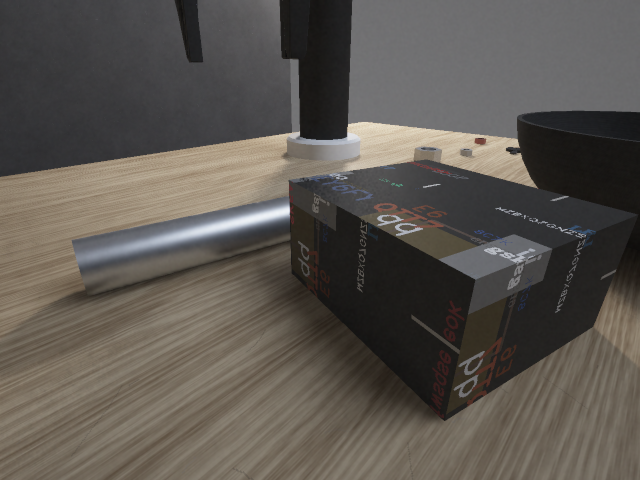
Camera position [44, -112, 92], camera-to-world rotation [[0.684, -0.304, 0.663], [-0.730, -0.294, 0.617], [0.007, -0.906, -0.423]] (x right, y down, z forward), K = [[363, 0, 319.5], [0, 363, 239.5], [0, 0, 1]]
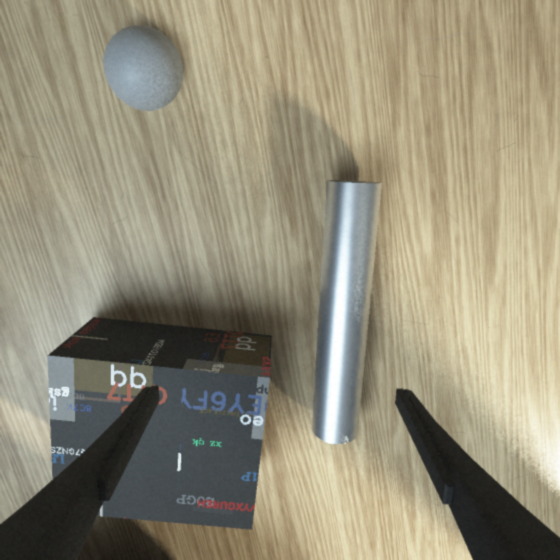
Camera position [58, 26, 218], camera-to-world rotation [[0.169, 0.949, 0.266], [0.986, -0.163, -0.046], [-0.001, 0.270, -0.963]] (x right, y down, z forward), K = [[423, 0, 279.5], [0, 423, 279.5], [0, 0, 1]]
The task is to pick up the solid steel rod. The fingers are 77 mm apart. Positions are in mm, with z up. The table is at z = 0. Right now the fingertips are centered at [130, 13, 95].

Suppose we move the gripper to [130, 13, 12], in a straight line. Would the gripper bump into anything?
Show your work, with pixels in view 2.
Path of the gripper's tip: [277, 394] to [278, 308]
Height above the table: 95 mm to 12 mm
After 71 mm, a finger hits the solid steel rod at [358, 313].
Answer: Yes

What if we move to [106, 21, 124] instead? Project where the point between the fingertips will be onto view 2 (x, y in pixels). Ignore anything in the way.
[293, 363]

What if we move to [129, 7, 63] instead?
[262, 350]

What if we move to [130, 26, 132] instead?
[328, 468]

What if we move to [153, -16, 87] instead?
[208, 449]
